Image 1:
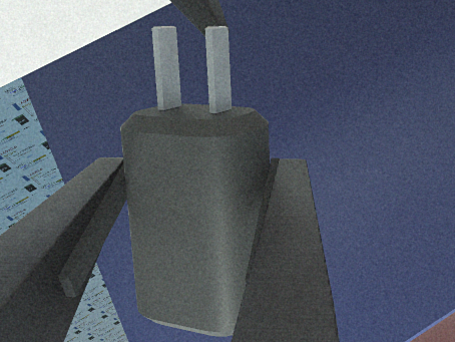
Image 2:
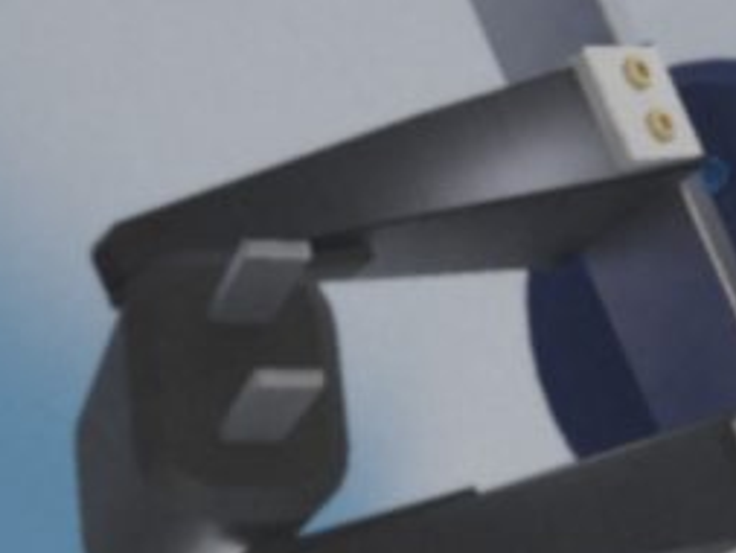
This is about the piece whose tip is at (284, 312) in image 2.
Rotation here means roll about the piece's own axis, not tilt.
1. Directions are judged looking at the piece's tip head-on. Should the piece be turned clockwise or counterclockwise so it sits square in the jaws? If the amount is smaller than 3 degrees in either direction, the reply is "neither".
counterclockwise
